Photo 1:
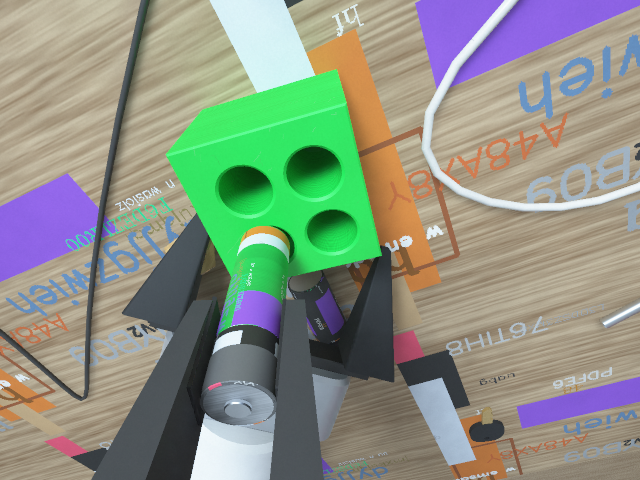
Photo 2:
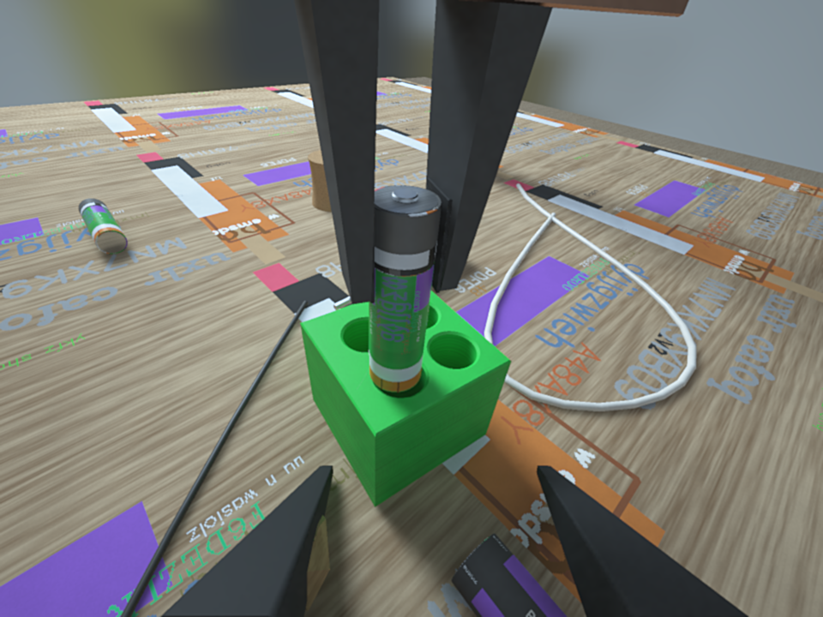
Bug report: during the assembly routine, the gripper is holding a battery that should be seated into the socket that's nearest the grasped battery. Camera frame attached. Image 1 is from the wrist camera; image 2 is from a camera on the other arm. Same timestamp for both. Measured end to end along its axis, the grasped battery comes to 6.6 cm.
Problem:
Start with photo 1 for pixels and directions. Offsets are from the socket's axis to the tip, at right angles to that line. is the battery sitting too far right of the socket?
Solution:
no
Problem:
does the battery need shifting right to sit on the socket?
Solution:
yes
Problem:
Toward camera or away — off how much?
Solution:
1.2 mm toward the camera.
